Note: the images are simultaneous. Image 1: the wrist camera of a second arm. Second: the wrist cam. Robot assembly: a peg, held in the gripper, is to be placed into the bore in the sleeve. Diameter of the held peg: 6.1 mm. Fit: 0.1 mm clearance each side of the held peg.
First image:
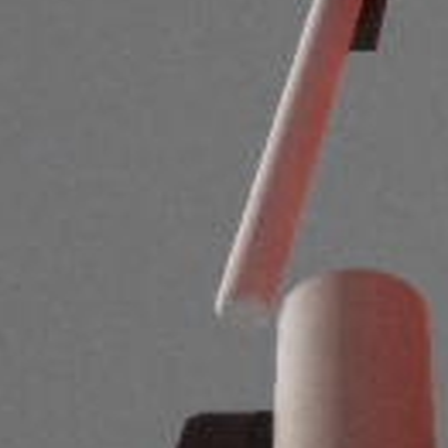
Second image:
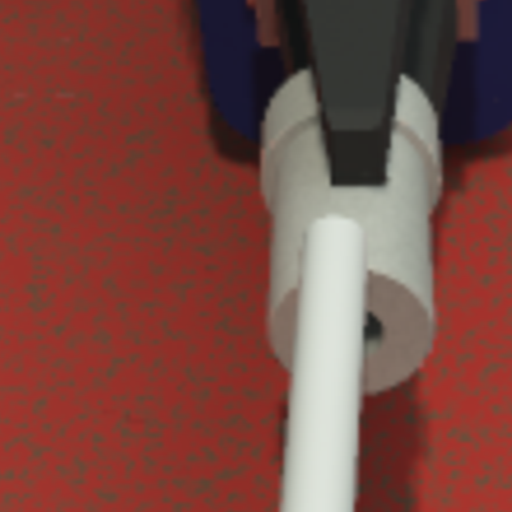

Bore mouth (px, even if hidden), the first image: (354, 317)
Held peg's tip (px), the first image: (241, 315)
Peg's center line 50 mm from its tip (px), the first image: (333, 17)
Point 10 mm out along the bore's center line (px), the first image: (354, 251)
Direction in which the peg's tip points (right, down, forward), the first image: [-0.11, 0.72, -0.69]
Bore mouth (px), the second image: (351, 333)
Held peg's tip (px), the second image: (335, 235)
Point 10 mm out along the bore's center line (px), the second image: (351, 400)
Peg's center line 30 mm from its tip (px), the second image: (317, 500)
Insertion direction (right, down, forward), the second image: [-0.07, -0.63, 0.77]
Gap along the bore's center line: 0.8 mm
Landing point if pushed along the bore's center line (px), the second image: (335, 230)
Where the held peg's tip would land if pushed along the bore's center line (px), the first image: (241, 320)
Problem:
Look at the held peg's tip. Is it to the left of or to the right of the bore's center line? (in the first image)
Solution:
Left
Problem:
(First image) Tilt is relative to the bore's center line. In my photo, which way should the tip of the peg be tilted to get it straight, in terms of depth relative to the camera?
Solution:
Toward the camera
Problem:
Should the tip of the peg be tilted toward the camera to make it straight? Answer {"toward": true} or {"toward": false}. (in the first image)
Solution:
{"toward": true}
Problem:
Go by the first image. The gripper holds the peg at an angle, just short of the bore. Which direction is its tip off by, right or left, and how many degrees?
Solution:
Left, 10.7 degrees
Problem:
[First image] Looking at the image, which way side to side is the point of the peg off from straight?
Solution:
Left
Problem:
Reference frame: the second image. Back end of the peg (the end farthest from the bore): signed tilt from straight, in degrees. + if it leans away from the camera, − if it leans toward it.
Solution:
11.5°
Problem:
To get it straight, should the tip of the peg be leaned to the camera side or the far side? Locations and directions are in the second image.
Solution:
Lean it 11.5° to the far side.
